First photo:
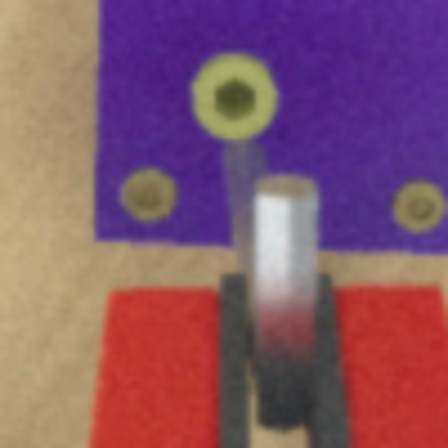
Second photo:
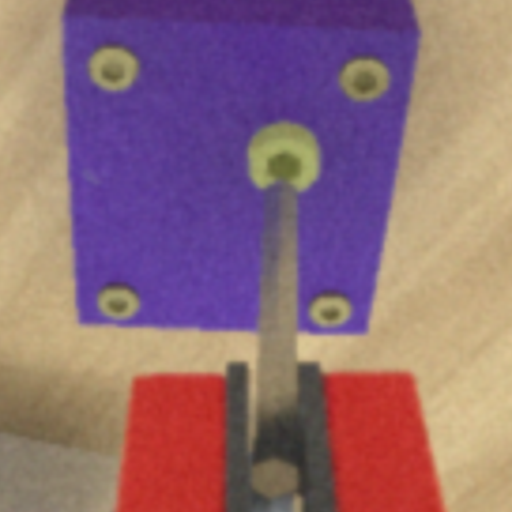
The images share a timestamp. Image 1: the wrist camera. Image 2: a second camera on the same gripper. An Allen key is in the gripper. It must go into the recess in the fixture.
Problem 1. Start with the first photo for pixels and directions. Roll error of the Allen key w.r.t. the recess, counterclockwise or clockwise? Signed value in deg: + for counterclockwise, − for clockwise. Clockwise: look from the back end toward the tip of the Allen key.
+3

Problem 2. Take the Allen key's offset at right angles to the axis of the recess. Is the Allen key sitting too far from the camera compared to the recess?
Yes

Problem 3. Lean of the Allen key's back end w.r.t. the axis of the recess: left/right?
Right

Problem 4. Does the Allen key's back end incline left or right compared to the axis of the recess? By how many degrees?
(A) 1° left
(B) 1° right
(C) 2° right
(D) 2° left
C

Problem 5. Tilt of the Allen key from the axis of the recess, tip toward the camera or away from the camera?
Toward

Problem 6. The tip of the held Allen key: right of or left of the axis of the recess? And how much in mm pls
Right, 1 mm
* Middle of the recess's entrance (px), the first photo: [234, 100]
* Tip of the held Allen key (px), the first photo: [243, 155]
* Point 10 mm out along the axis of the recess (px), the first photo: [236, 130]
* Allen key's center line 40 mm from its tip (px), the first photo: [284, 399]
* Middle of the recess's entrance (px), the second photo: [284, 167]
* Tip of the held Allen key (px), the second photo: [280, 192]
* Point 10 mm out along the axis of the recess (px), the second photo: [287, 227]
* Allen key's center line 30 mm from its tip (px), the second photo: [275, 407]
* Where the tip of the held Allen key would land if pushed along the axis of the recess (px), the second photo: [278, 146]
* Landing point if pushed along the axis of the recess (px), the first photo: [242, 129]

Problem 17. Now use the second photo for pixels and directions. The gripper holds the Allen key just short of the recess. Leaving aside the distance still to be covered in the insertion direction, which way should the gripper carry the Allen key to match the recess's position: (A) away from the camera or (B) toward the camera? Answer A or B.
A

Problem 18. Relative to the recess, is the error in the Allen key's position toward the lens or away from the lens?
Toward the lens
